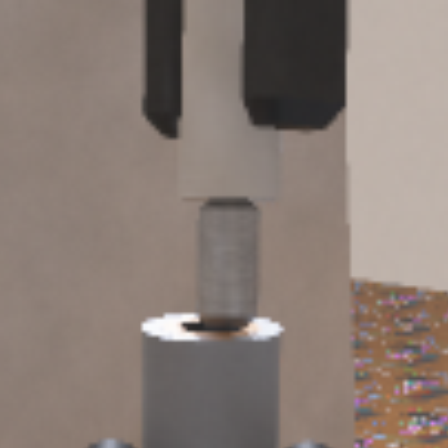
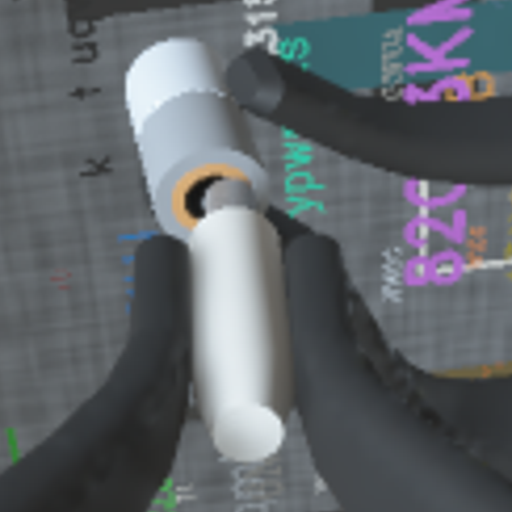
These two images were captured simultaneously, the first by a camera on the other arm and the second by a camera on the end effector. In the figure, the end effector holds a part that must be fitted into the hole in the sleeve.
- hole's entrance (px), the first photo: (211,327)
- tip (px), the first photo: (226,325)
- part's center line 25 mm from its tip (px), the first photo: (234,43)
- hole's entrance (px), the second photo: (212,198)
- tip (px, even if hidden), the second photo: (230,197)
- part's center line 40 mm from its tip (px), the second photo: (246,411)
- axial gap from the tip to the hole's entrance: 0.5 mm
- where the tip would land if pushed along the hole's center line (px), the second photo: (229,195)
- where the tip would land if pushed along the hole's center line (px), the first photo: (226,330)
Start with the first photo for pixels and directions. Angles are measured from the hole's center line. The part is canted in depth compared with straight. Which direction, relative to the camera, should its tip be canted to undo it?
Away from the camera
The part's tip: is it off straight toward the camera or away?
Toward, by 11°.
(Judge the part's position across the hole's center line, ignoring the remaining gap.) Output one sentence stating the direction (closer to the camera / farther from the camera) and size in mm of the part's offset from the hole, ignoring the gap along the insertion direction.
The part is 1.3 mm closer to the camera.
